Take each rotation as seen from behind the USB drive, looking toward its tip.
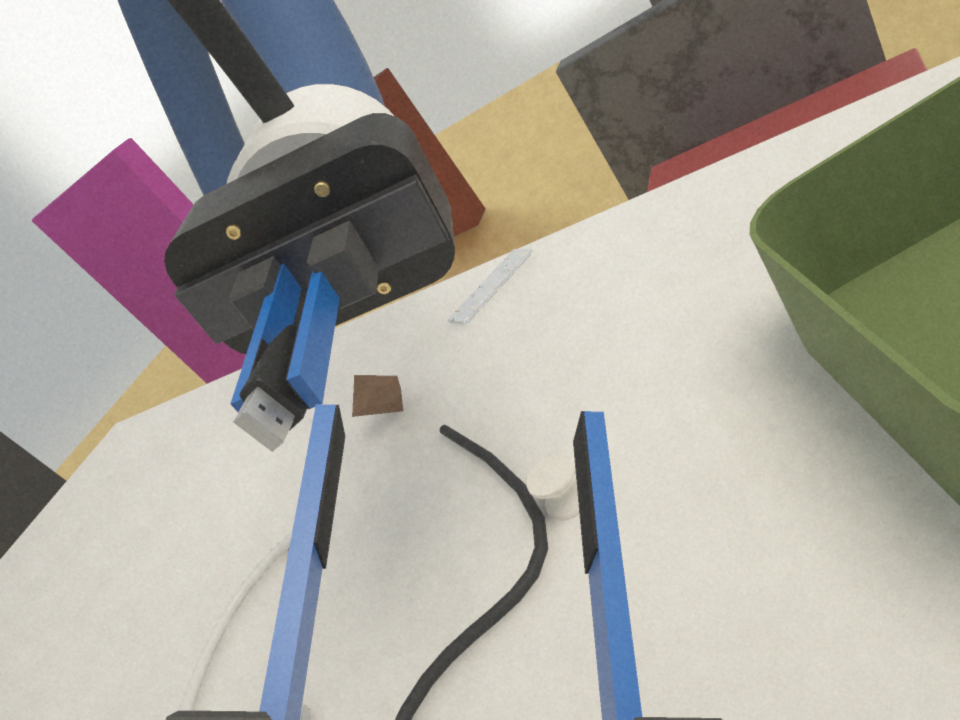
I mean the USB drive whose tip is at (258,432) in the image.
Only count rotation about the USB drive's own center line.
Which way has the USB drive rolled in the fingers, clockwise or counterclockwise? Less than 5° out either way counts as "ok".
Clockwise
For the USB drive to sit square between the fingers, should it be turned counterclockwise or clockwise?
Counterclockwise
